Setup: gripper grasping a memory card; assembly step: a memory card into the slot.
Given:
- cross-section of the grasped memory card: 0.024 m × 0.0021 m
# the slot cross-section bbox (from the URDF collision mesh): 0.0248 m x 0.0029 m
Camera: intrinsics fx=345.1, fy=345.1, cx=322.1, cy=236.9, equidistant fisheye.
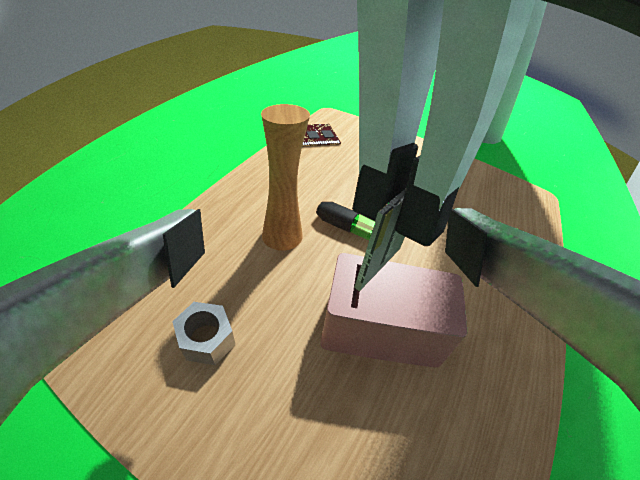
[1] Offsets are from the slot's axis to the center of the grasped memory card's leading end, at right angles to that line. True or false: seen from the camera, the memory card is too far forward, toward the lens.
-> True
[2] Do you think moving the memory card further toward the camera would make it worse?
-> Yes
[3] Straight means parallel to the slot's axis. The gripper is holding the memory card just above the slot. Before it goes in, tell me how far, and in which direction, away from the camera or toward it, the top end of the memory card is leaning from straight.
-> 2 degrees, toward the camera
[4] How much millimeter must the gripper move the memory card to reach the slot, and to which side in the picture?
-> 5.7 mm to the left
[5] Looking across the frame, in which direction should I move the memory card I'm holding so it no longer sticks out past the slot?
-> To the left.
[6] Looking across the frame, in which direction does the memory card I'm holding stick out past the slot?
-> To the right.
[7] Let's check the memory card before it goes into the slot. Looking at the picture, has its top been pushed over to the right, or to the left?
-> Right
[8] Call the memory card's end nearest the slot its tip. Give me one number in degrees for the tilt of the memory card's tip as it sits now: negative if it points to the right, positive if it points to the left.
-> +2°
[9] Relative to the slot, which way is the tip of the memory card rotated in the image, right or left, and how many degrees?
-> Left, 2 degrees
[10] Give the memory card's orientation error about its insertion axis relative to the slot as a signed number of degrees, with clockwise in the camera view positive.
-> 30°
